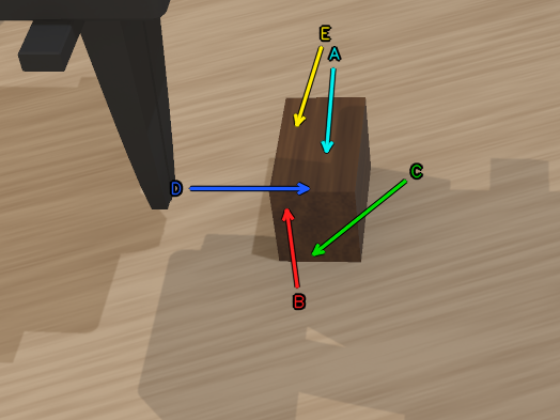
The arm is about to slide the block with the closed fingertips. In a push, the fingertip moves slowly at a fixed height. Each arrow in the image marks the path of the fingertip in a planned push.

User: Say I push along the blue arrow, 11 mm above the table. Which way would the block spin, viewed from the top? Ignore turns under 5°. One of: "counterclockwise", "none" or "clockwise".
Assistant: none
